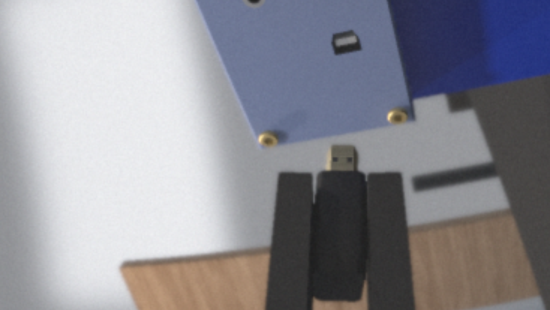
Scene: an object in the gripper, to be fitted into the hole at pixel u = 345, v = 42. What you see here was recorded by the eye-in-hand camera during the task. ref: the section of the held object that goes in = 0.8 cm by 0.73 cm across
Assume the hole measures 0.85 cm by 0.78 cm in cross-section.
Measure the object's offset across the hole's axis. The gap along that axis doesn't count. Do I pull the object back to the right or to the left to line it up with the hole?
right

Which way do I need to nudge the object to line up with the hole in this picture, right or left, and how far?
Right, 1.1 mm

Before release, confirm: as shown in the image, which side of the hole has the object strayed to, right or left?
Left

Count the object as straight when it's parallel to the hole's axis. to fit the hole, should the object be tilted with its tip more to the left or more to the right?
left

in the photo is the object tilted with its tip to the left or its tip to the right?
right

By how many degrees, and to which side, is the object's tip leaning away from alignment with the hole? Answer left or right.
1.6 degrees, right

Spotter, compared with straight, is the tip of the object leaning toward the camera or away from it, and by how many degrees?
Away from the camera, 1.8°

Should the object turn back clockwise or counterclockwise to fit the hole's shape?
counterclockwise

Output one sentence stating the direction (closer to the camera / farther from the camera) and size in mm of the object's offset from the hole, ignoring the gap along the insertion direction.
The object is 8.3 mm farther from the camera.
